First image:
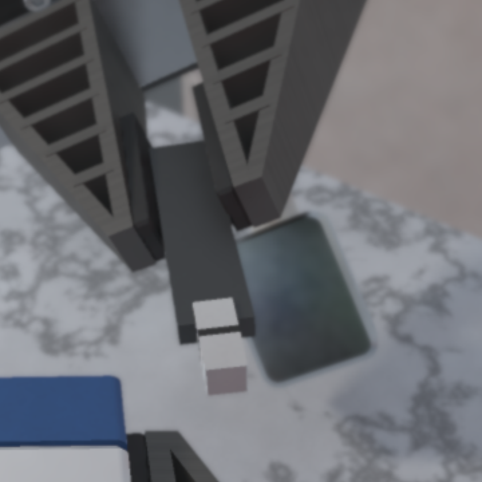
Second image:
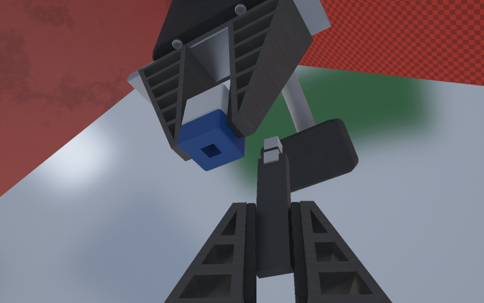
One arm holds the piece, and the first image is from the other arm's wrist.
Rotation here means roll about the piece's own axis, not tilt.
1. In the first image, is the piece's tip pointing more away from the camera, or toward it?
Toward
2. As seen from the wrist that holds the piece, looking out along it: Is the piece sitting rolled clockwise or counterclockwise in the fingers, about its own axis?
Counterclockwise
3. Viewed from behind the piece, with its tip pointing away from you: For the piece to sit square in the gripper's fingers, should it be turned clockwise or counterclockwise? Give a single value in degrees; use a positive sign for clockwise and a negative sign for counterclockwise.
18
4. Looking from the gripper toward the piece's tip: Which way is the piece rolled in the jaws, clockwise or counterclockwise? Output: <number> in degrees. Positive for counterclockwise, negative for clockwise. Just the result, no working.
18
